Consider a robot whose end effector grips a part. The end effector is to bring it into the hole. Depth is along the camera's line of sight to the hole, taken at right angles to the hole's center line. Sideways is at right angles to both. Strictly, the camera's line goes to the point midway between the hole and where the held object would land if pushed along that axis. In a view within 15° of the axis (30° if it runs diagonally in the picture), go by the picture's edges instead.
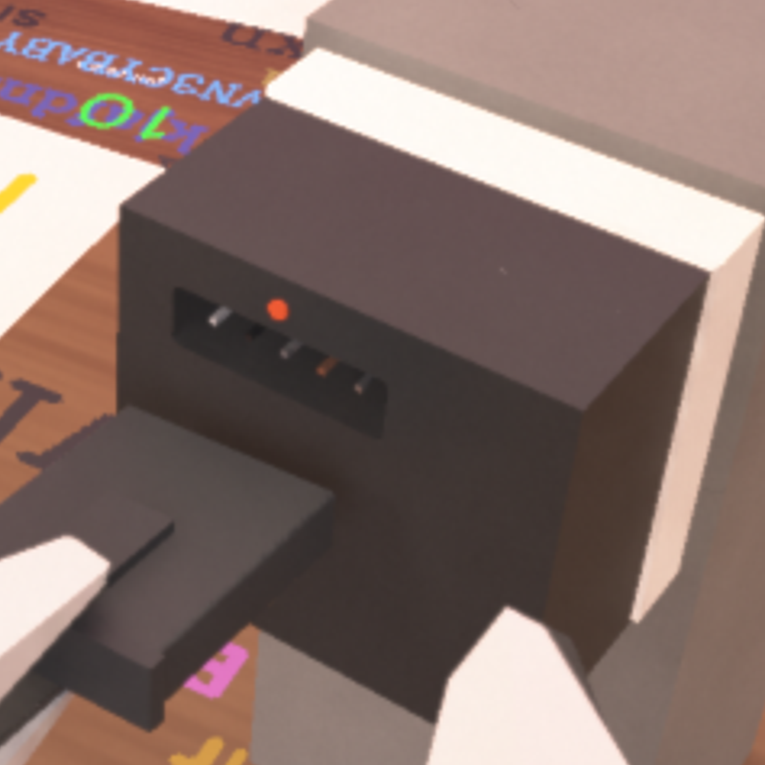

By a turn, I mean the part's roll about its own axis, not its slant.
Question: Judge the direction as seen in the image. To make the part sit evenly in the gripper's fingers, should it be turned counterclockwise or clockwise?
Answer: clockwise
